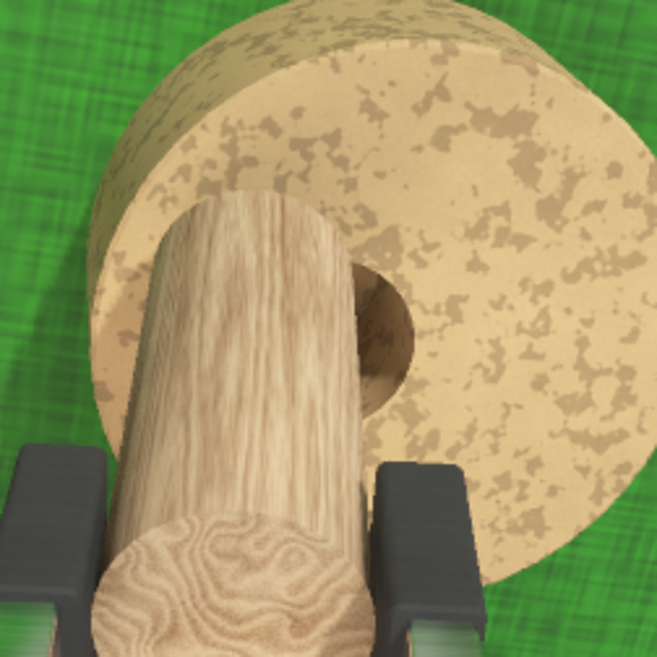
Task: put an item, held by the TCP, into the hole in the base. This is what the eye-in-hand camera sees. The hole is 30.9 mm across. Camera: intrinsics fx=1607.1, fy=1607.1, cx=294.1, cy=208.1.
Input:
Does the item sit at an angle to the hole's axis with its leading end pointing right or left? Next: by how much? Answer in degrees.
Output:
right, 9.2°

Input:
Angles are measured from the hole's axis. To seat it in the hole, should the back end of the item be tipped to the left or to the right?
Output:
right

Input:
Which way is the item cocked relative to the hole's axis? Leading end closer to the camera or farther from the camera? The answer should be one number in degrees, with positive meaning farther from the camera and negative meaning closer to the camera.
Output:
-3.5

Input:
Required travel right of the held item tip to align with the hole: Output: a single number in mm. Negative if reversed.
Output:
7.2

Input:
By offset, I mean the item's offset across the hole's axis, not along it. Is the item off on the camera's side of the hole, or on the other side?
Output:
the camera's side

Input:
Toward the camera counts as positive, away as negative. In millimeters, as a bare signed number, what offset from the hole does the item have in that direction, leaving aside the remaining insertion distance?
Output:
20.2

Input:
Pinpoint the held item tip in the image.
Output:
[252, 281]

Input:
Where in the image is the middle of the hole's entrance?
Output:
[322, 347]

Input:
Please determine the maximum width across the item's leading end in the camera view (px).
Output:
201 px

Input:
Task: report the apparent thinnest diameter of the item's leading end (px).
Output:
176 px

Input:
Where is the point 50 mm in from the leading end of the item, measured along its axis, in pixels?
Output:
[241, 472]

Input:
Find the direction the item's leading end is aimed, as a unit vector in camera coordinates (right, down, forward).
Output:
[0.00, -0.43, 0.90]

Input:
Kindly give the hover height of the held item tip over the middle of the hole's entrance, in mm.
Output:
12.2 mm

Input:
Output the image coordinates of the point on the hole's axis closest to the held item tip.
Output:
[333, 379]

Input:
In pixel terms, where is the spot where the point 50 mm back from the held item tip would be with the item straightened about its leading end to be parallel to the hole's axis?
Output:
[296, 434]

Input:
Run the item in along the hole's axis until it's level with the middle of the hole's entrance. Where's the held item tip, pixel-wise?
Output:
[243, 252]

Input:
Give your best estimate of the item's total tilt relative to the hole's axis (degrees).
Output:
9.8°
